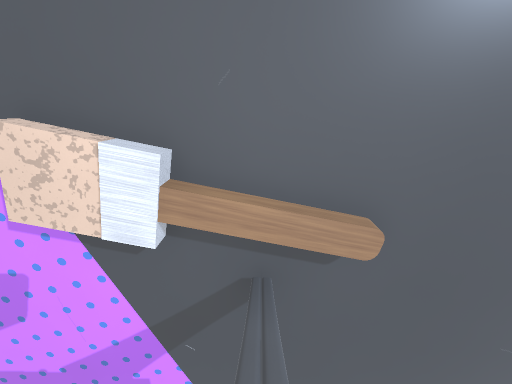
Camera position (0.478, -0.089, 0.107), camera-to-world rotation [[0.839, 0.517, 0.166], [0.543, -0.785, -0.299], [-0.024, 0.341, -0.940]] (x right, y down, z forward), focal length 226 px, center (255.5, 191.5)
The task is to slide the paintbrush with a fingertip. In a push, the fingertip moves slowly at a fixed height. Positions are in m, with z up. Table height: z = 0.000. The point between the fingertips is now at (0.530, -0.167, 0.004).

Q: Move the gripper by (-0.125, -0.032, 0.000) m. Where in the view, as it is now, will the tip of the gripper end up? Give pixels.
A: (26, 218)

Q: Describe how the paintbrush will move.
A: It slides along with almost no turn.

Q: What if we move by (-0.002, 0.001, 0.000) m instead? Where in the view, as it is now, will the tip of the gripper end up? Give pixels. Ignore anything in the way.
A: (259, 282)
